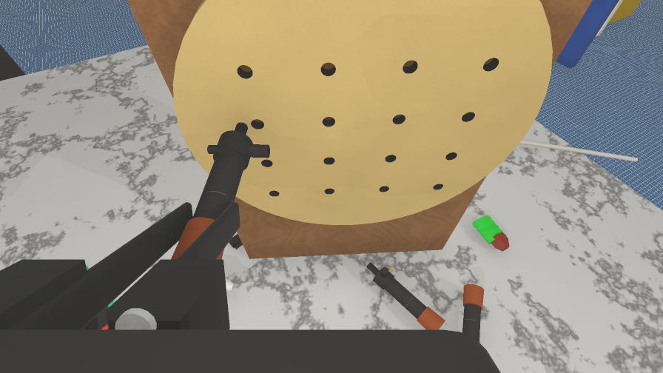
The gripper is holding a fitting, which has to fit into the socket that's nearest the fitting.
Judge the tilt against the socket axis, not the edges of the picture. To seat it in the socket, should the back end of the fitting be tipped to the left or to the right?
right
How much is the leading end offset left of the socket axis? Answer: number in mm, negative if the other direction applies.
+6.7
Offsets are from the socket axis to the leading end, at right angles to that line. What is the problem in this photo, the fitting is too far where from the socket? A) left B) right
A
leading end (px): [242, 126]
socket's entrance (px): [257, 124]
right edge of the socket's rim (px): [264, 125]
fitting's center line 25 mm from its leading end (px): [229, 165]
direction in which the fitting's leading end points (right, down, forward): [0.04, -0.76, 0.64]
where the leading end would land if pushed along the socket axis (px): [242, 124]
